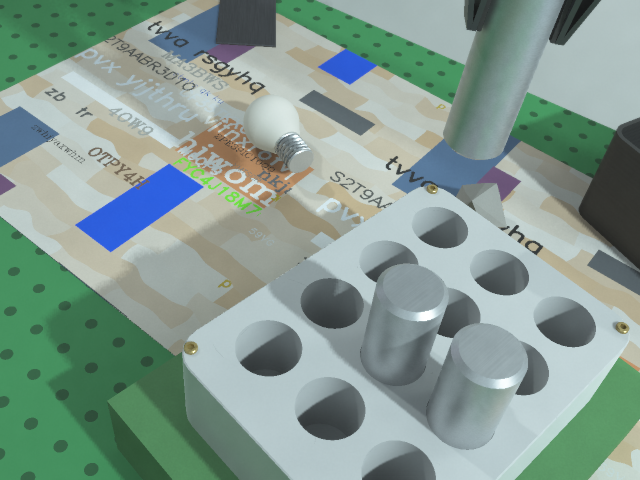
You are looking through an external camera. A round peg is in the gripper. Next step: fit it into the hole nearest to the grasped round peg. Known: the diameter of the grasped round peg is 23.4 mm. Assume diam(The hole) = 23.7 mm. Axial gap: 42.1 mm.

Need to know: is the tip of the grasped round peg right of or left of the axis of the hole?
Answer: Right
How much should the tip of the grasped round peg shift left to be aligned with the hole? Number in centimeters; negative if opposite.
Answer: 0.2
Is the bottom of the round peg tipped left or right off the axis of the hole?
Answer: Left
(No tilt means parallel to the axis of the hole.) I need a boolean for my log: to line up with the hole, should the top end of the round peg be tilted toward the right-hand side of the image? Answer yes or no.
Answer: no
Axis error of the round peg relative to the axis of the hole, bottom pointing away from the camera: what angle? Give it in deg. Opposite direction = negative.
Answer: -3
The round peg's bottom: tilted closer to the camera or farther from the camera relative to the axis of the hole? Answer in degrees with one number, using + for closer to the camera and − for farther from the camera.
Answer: 3
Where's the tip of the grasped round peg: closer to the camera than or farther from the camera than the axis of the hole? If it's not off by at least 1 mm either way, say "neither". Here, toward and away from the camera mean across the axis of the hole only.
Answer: Farther
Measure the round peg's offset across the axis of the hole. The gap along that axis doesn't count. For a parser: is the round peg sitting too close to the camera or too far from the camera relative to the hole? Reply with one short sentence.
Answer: It is too far from the camera.
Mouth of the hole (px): (439, 227)
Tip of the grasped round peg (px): (472, 143)
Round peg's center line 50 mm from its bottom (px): (515, 24)
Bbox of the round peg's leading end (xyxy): [446, 127, 497, 160]
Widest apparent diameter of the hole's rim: 58 px
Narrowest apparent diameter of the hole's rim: 40 px
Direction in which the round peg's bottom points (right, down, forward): [-0.15, 0.70, 0.70]
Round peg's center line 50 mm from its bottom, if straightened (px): (508, 26)
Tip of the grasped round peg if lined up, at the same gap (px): (463, 149)
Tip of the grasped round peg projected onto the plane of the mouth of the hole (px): (447, 221)
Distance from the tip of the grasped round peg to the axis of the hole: 0.5 cm
